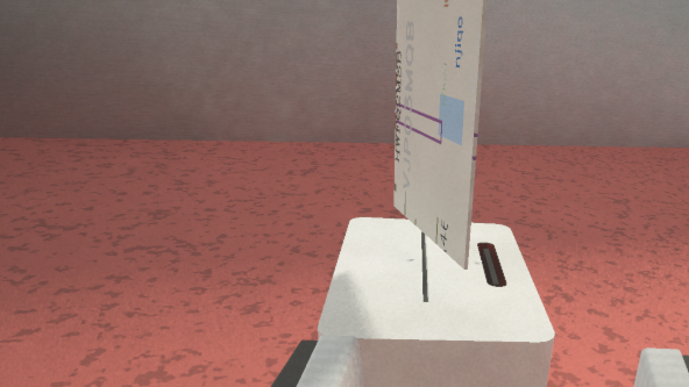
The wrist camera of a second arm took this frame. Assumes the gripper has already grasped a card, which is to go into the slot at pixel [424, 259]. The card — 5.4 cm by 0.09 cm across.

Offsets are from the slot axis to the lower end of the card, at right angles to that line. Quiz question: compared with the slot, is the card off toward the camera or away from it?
Toward it
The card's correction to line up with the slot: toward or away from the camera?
Away
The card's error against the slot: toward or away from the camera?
Toward
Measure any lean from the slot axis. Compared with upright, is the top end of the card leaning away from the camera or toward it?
away
